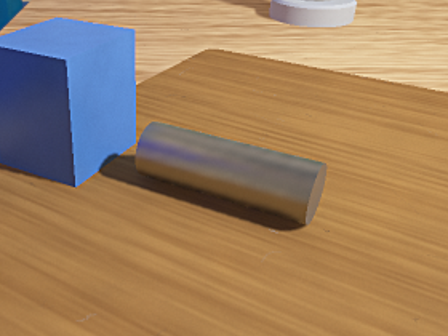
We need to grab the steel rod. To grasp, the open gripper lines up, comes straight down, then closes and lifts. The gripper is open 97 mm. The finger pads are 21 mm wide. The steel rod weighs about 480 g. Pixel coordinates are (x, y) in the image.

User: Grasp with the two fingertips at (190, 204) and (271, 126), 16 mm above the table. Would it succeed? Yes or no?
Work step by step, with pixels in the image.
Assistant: Way in: clear.
The fingers overlap it by 14 mm from their tips.
Width at the pads: 28 mm
Once gripped, the pads press on it about 10° from head-on.
Weight: about 480 g
Center of mass: (227, 169), 1 mm horizontally from the middle of where it's gripped
The pads can hold that.
Answer: Yes
